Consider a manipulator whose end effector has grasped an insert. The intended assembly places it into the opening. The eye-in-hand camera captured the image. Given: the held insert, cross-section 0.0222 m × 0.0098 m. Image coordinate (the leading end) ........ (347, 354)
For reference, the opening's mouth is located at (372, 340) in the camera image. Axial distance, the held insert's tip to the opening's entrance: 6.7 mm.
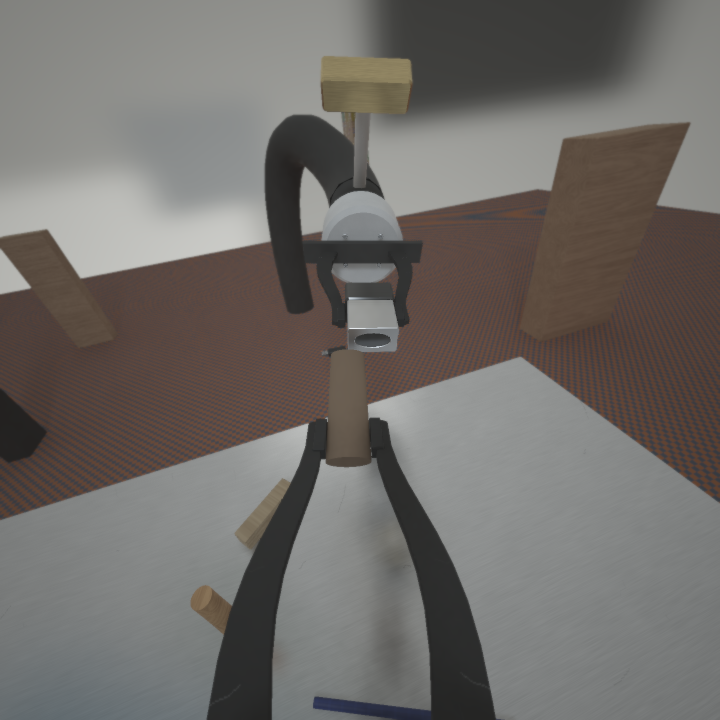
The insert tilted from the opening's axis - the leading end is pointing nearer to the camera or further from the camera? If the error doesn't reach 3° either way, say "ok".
ok
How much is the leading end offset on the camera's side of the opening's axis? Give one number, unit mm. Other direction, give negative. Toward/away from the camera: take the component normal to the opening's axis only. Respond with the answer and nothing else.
-5
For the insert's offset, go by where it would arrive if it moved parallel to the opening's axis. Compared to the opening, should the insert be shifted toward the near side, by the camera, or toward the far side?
Toward the near side, 5 mm.
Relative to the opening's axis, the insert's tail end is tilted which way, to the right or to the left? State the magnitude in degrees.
0°
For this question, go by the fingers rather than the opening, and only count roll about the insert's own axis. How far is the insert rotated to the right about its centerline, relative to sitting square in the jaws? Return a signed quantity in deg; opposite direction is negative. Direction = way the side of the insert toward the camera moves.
0
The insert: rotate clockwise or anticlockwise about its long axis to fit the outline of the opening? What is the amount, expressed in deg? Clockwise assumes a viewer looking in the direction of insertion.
0°
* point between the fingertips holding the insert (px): (348, 422)
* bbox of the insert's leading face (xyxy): [331, 349, 363, 360]
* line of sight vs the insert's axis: 42°
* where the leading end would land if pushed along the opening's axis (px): (347, 348)
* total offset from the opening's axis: 18 mm
